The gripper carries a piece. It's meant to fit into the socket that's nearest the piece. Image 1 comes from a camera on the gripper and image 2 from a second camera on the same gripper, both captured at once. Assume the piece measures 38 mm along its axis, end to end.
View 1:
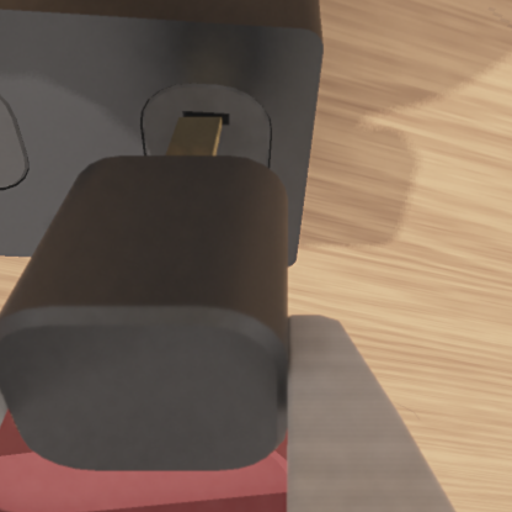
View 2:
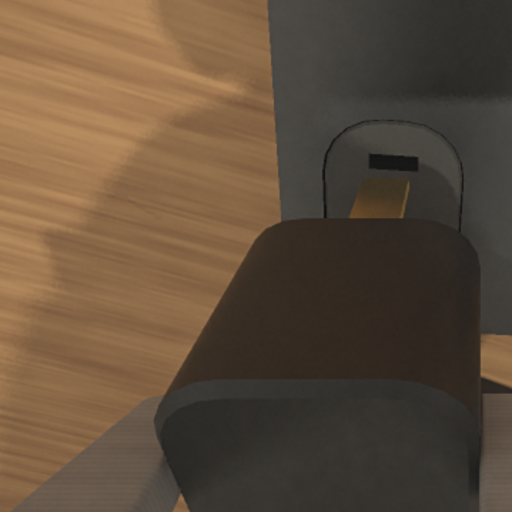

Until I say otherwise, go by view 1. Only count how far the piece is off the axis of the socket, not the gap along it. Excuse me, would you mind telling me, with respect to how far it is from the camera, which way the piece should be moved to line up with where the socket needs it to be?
Farther from the camera

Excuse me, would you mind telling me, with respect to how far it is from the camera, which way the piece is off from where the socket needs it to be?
Too near the camera

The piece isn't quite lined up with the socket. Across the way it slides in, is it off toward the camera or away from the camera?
toward

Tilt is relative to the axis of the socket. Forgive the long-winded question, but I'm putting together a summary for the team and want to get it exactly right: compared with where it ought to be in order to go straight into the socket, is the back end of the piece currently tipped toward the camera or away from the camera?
Toward

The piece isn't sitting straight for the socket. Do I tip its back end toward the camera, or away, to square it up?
Away

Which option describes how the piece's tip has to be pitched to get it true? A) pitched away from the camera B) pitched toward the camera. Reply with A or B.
B

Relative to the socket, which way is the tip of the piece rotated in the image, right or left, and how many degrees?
Right, 2 degrees

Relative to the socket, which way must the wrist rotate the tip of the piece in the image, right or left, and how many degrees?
Left, 2 degrees

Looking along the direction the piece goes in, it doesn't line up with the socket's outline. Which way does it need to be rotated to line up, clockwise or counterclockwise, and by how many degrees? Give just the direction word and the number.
clockwise 4

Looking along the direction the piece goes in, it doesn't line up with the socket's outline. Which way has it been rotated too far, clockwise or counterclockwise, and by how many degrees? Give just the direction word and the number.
counterclockwise 4
